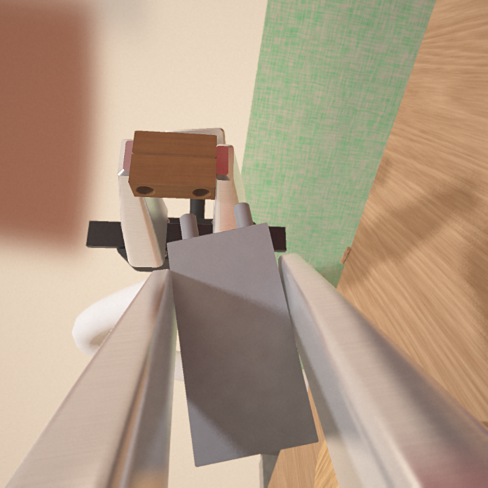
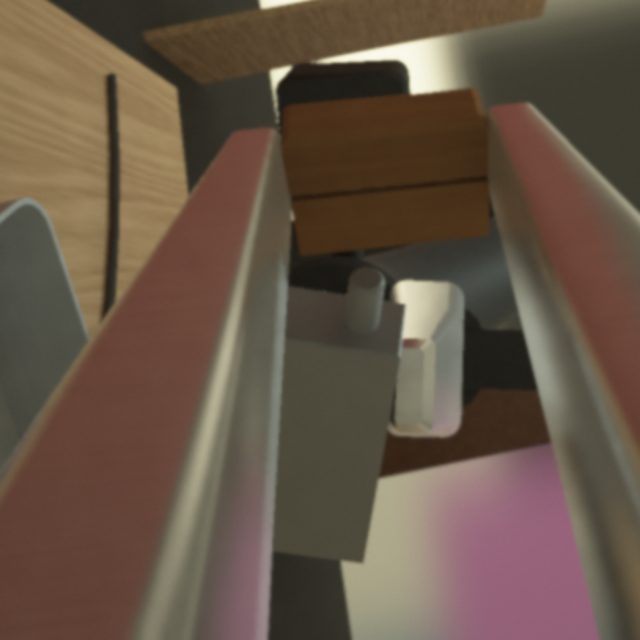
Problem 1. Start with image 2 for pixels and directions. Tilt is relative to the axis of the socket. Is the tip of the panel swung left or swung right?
It's swung right.
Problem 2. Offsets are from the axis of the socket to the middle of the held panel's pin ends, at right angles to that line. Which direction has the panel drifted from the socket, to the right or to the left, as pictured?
It has drifted to the left.
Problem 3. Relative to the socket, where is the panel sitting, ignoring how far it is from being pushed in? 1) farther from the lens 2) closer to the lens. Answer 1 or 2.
2
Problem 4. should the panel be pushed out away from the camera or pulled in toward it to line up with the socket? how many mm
pushed out away from the camera, 1.0 mm
